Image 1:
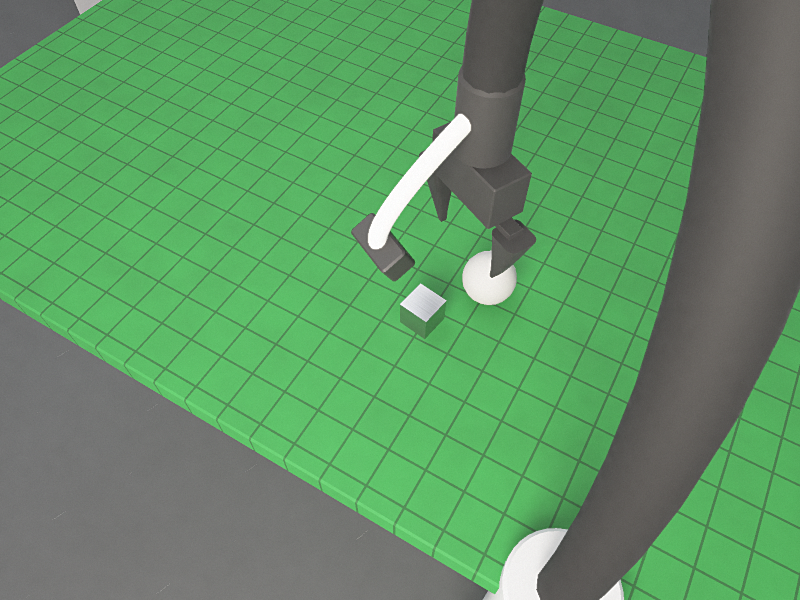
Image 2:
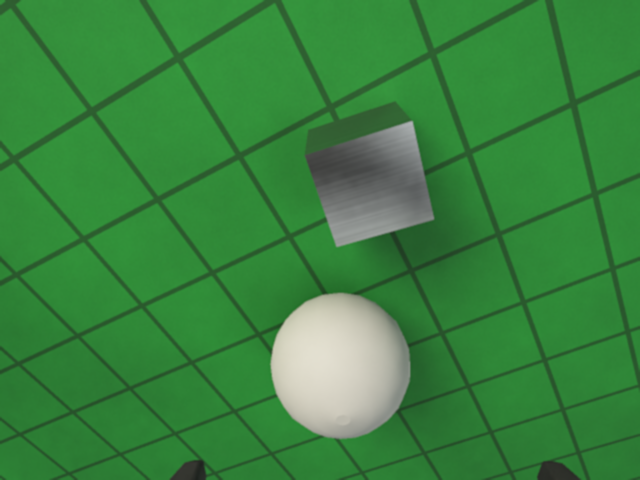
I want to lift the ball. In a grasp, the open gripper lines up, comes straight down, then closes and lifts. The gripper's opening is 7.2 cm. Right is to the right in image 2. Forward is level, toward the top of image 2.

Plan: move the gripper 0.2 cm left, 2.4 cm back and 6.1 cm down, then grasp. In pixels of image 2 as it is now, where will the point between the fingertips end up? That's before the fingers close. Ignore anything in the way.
(345, 355)

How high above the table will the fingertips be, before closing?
3.0 cm

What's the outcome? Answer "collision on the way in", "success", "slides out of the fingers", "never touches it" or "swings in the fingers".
success

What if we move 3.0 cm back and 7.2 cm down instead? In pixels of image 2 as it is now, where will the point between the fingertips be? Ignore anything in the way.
(349, 345)

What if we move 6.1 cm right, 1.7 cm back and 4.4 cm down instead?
(541, 375)

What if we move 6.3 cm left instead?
(82, 467)

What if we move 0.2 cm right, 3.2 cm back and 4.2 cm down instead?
(361, 411)
